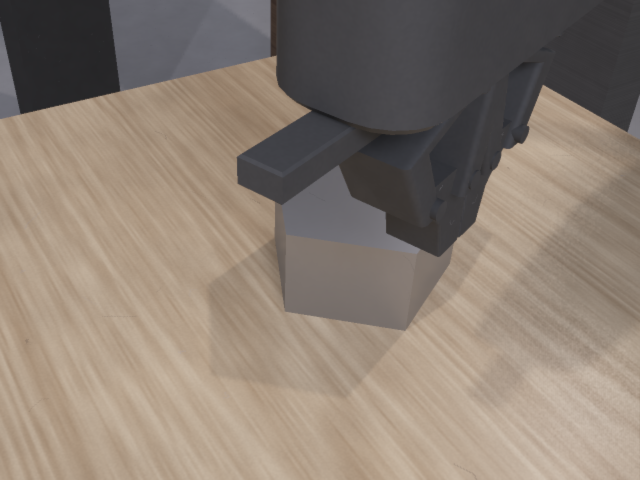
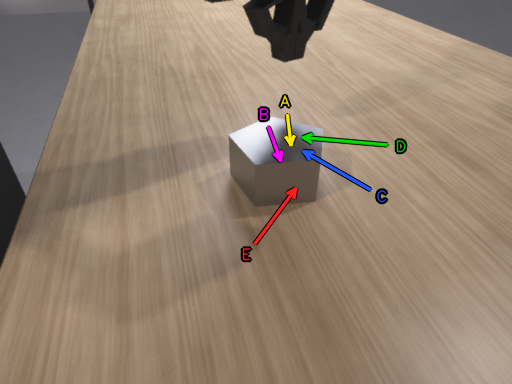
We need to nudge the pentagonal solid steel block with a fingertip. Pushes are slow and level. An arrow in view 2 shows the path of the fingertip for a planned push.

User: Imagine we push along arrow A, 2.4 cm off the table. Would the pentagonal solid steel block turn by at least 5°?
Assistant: Yes.
